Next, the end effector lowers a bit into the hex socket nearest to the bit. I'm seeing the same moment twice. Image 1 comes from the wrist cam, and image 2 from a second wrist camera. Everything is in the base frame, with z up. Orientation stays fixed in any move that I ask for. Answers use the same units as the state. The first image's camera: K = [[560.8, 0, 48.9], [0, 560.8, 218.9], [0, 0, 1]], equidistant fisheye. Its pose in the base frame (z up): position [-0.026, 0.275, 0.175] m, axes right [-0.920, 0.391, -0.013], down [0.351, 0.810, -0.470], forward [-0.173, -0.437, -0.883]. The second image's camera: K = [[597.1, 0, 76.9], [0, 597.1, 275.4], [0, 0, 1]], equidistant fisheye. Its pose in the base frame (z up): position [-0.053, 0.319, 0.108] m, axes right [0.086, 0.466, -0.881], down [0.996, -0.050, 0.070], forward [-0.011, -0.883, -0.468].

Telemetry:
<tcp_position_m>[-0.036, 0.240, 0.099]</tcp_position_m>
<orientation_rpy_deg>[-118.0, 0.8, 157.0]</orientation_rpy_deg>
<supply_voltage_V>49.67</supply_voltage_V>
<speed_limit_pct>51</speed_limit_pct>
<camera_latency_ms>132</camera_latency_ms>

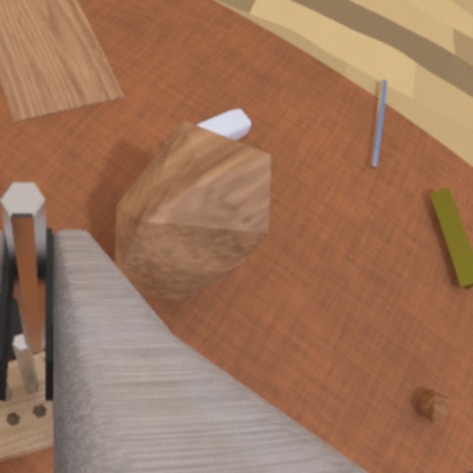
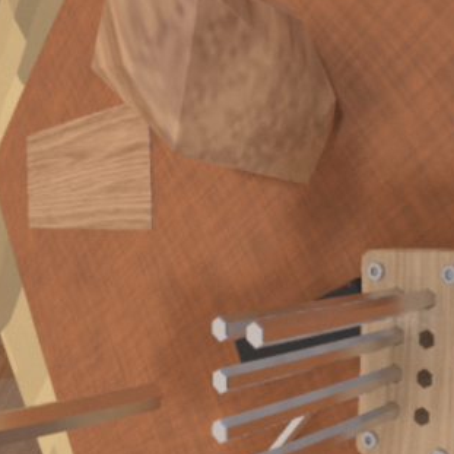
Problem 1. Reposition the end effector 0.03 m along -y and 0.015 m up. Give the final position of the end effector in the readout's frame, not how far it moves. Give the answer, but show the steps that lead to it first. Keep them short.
Now at [-0.036, 0.240, 0.099]
Move by [0.000, -0.030, 0.015]
x: -0.036 + 0.000 = -0.036
y: 0.240 - 0.030 = 0.210
z: 0.099 + 0.015 = 0.114
So: [-0.036, 0.210, 0.114]
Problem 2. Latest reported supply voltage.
49.67 V
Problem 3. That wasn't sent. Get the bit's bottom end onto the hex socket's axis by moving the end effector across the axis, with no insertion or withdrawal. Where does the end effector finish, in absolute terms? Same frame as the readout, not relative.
[-0.033, 0.242, 0.099]
